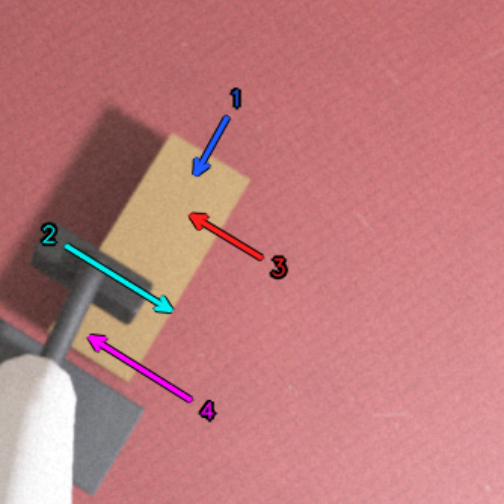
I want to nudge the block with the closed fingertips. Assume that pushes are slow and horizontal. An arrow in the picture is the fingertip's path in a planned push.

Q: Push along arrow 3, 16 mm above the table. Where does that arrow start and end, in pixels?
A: From (260, 257) to (192, 216)

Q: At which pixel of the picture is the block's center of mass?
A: (149, 258)

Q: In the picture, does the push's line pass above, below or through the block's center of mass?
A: Above it

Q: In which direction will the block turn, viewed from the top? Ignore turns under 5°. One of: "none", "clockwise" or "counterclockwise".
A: counterclockwise
